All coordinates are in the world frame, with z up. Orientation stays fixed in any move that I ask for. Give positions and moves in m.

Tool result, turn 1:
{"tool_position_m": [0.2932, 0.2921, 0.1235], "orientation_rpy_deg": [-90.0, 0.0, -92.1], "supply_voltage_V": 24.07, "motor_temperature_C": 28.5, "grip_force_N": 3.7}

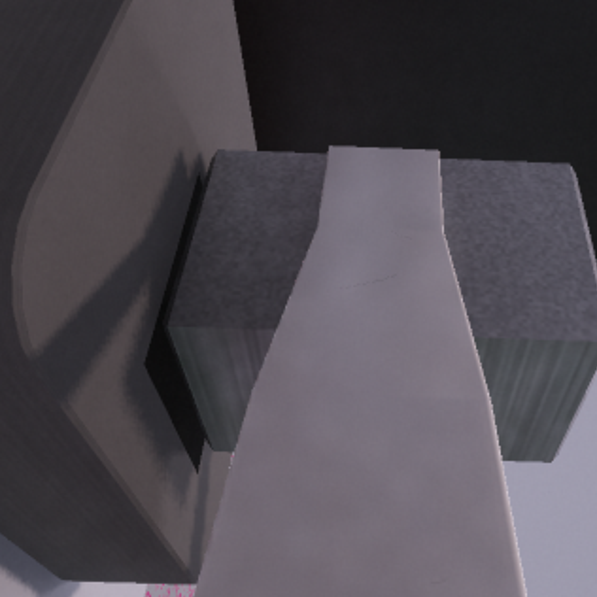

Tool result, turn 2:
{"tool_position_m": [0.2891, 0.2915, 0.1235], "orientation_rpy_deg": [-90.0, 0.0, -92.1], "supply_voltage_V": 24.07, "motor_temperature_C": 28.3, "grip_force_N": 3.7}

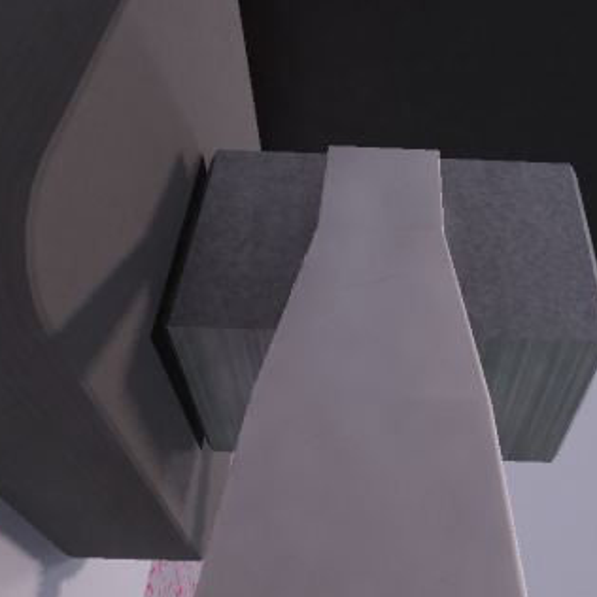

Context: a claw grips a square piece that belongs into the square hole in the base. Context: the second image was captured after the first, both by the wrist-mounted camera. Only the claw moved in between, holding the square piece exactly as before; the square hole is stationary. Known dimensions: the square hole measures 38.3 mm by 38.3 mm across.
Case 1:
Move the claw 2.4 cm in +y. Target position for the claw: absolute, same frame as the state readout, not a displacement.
[0.2891, 0.3155, 0.1235]
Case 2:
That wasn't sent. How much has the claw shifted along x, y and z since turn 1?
[-0.0041, -0.0006, 0.0000]
